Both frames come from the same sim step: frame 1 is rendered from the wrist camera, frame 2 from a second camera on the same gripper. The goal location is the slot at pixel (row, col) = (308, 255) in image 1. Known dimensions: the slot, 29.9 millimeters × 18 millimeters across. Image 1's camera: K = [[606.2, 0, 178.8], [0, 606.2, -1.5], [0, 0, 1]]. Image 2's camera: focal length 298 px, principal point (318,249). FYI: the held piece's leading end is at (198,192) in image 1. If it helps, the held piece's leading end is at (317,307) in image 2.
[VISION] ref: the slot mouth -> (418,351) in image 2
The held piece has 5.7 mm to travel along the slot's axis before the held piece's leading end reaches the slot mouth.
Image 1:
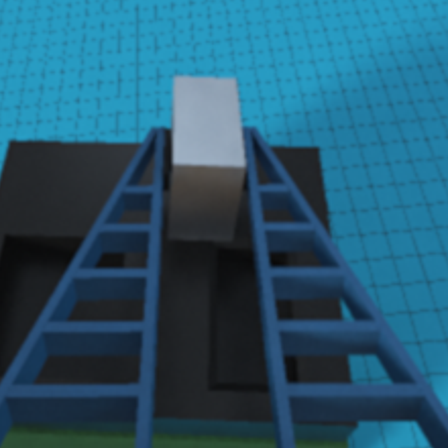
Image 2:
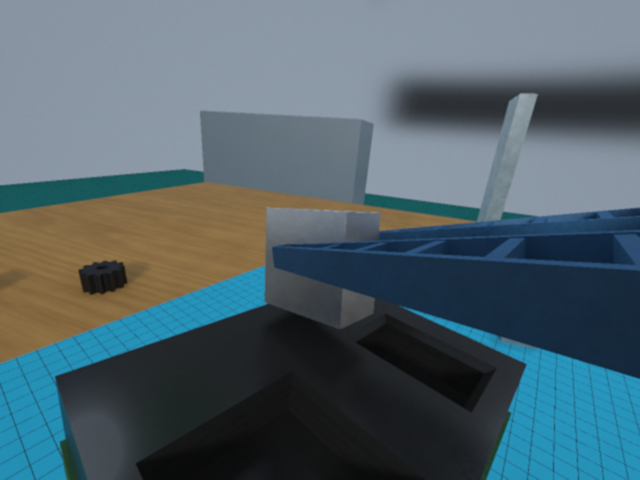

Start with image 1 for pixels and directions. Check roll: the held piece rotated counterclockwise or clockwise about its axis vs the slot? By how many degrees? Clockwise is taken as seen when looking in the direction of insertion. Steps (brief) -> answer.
Across its leading end, its midline runs from (168,191) to (228,193)
Matched to the slot, that would run from (168,190) to (228,194)
So it's rolled about 2° counterclockwise
=> Counterclockwise, 2°
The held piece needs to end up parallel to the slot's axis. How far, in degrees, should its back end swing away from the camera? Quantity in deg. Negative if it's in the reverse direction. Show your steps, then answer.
Leading end at (198,192)
20 mm back along its center line: (204,140)
If it were straight, that would be at (198,152)
The difference has a component of 13.0 px away from the camera
At about 3.69 px/mm, that's 13.0 / 3.69 = 3.5 mm
Its back end leans asin(3.5 / 20) = 10° that way, so its leading end points towards the camera
=> -10
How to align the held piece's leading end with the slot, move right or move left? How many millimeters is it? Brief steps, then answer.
Leading end at (198,192), slot at (255,308)
Gap along the axis ≈ 5.7 mm
Pushed straight in, it lands at (198,202)
Its miss has a component of 64.7 px left
Scale that way ≈ 4.01 px/mm
Offset = 64.7 / 4.01 = 16.1 mm
=> Right, 16.1 mm
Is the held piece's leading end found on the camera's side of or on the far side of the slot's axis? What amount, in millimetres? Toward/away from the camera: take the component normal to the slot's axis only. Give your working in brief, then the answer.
Image 1: leading end at (198,192), slot at (255,308)
Image 2: leading end at (317,307), slot at (418,351)
Let g be the gap along the axis, d the offset away from image 1's camera, and s the offset to the right in image 1
s ≈ -16.1 mm
In image 1 it looks 22.4 mm out along the axis: 0.32 g + 0.94 d + 0.15 s = 22.4
In image 2 it looks 1.9 mm out along the axis: 0.85 g + 0.2 d + 0.48 s = 1.9
Solving: g = 5.6 mm, d = 24.5 mm
=> Far side, 24.5 mm
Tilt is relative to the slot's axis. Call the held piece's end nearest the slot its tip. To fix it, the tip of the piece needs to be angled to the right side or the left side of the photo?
It needs to be angled to the right side.
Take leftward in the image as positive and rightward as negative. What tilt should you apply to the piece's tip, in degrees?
-3°
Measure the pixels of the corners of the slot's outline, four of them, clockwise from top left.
(216,244), (288,246), (300,383), (217,380)
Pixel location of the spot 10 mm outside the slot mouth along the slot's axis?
(258,293)
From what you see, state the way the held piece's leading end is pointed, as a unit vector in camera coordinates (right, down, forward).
[-0.06, 0.81, 0.58]
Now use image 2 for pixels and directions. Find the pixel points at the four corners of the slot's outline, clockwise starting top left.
(354,337), (387,317), (486,367), (464,402)
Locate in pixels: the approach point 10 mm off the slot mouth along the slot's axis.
(427,319)
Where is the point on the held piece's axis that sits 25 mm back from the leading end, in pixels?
(321,220)
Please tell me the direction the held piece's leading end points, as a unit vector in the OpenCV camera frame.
[-0.04, 0.99, 0.14]
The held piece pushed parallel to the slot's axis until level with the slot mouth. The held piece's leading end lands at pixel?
(314,325)
